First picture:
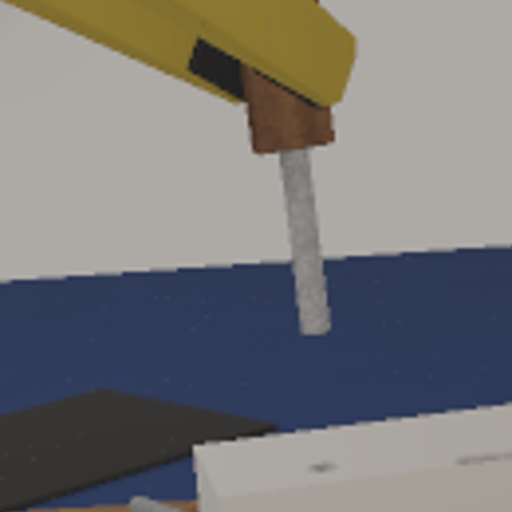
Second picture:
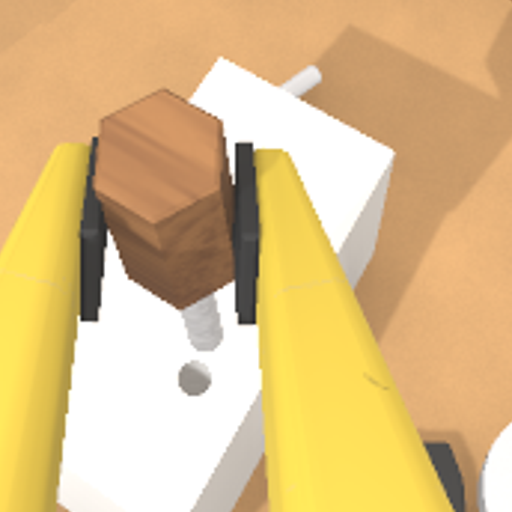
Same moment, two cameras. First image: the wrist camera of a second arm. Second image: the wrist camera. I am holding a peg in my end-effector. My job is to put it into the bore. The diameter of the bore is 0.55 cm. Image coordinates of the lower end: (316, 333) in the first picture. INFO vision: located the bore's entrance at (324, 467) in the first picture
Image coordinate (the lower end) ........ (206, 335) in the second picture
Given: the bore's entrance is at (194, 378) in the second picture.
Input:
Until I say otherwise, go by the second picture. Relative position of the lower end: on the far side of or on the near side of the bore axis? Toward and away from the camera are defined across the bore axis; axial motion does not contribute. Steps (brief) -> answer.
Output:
The second picture: lower end at (206, 335), bore at (194, 378)
The first picture: lower end at (316, 333), bore at (324, 467)
Let g be the gap along the axis, d the offset away from the second picture's camera, and s the offset to the right in the second picture
s ≈ 2.3 mm
In the second picture it looks 5.3 mm out along the axis: 0.28 g + 0.96 d - 0.02 s = 5.3
In the first picture it looks 23.9 mm out along the axis: 0.96 g + 0.21 d - 0.19 s = 23.9
Solving: g = 25.8 mm, d = -1.9 mm
=> near side
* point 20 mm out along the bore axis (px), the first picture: (316, 362)
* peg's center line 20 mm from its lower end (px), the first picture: (302, 220)
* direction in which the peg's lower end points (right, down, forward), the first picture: [0.15, 0.95, 0.27]
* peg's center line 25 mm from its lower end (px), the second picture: (189, 270)
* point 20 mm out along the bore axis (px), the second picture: (190, 336)
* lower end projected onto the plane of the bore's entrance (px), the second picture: (210, 390)
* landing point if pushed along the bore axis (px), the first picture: (326, 472)
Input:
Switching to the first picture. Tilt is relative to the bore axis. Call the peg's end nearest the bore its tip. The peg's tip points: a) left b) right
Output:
b
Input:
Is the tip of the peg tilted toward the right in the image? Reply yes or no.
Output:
yes
